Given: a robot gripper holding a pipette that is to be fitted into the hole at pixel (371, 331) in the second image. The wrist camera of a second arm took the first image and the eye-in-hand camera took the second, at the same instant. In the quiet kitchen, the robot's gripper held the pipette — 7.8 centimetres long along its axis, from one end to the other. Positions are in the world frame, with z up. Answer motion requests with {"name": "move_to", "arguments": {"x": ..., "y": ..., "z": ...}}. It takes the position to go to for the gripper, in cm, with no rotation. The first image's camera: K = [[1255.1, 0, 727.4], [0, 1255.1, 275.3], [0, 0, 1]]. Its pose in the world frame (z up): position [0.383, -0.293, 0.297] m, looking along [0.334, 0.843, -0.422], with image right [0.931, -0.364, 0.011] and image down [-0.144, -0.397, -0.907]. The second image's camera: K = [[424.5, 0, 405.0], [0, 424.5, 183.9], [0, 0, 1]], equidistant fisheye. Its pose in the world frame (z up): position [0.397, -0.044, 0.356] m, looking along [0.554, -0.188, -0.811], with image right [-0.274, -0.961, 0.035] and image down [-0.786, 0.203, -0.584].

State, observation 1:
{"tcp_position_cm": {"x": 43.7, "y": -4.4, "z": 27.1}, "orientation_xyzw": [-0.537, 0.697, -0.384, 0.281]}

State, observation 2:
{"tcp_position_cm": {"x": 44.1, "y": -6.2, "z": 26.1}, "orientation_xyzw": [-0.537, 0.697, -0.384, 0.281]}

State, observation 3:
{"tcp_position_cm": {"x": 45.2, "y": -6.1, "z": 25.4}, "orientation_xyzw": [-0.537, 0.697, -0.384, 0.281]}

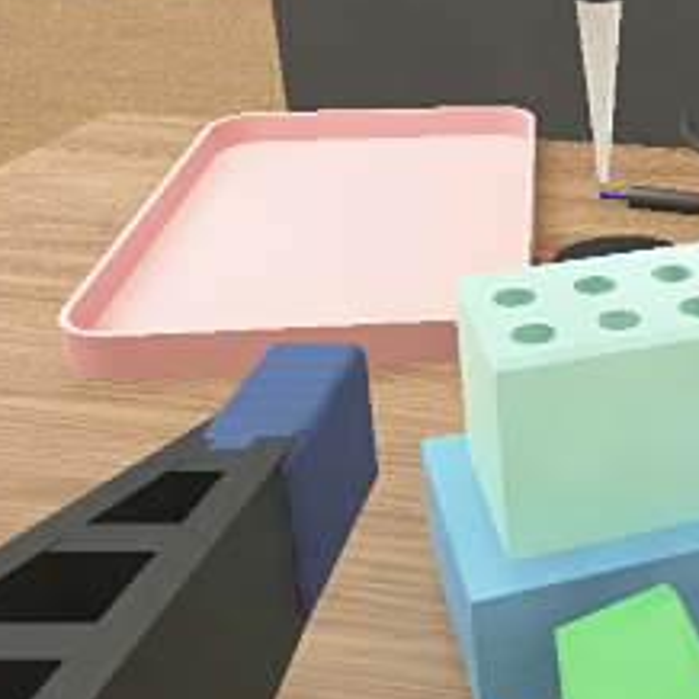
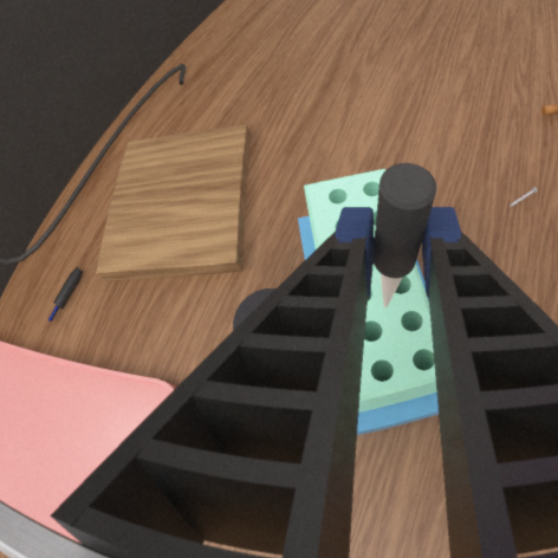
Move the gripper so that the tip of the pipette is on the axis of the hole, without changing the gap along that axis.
{"name": "move_to", "arguments": {"x": 45.1, "y": -5.4, "z": 25.4}}
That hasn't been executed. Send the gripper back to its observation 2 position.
{"name": "move_to", "arguments": {"x": 44.1, "y": -6.2, "z": 26.1}}
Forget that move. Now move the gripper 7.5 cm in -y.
{"name": "move_to", "arguments": {"x": 45.2, "y": -13.6, "z": 25.4}}
